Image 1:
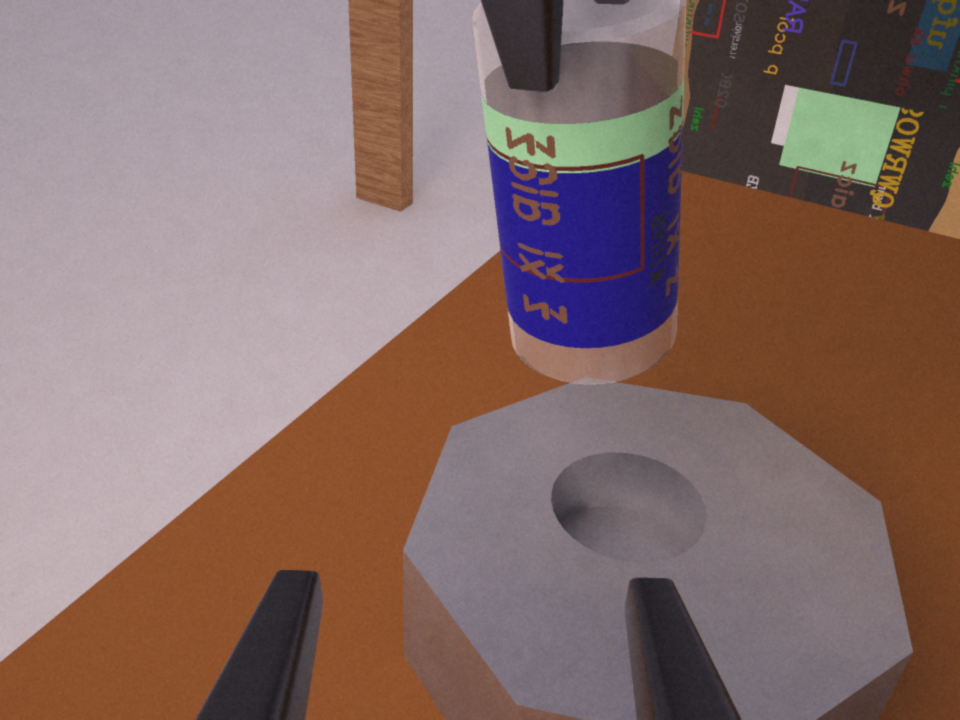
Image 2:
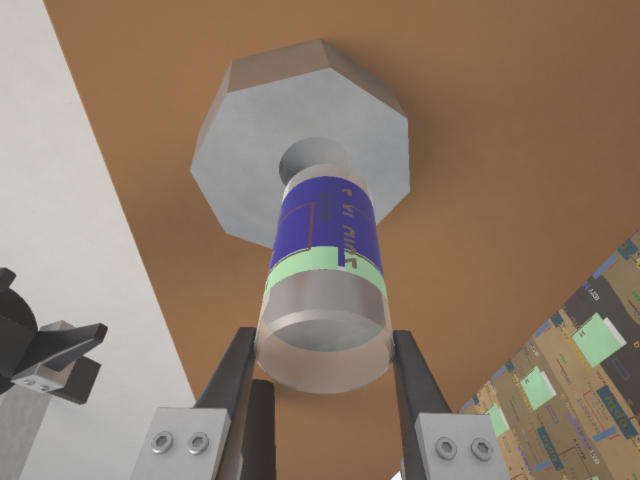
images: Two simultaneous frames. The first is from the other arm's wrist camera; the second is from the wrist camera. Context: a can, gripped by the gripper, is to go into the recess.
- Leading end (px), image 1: x=593, y=335
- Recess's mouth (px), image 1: x=628, y=503
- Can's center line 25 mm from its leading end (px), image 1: x=589, y=260
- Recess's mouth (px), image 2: x=315, y=169
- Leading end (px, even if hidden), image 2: x=327, y=202
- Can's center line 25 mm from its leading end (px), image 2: x=326, y=231
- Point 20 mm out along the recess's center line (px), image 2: x=318, y=188
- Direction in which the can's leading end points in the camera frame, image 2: [0.01, -0.63, 0.77]
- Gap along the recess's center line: 5.58 cm
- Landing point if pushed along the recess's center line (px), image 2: x=316, y=144
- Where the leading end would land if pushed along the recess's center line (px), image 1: x=572, y=482
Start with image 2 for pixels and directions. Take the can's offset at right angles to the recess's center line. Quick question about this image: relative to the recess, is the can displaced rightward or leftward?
It's displaced rightward.
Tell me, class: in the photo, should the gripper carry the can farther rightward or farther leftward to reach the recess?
It should carry it farther leftward.
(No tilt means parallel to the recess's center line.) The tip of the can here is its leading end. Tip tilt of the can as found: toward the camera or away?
As found, the tip is tilted 7.7° away from the camera.
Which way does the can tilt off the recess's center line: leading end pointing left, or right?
Right
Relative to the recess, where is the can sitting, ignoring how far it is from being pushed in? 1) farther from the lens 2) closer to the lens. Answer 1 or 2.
2
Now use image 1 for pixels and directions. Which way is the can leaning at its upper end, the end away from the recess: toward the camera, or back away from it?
Toward the camera
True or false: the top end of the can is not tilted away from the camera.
True
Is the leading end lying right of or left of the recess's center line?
Left
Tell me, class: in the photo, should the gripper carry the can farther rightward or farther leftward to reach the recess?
It should carry it farther rightward.
